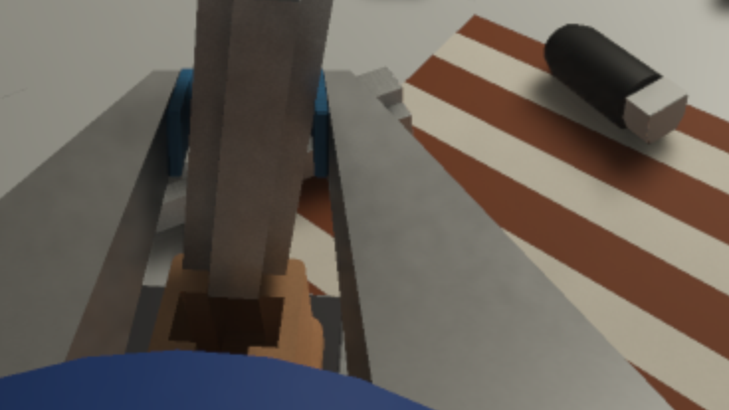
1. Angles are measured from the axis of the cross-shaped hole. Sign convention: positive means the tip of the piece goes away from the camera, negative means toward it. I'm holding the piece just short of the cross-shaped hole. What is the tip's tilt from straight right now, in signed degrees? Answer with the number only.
5
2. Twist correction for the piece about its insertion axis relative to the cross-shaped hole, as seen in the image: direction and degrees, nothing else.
clockwise 7°
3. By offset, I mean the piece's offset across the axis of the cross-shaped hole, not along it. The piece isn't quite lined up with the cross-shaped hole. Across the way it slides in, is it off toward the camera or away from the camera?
away
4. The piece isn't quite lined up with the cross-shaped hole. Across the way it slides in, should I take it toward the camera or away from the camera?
toward
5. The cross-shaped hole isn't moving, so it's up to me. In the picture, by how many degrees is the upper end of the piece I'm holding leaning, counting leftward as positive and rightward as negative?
-10°
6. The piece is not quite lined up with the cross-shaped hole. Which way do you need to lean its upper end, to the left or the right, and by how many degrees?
To the left, 10°
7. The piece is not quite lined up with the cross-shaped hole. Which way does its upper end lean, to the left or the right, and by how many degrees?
To the right, 10°
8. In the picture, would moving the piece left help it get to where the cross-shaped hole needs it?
Yes
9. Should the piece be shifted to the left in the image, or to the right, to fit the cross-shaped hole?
It should be shifted to the left.
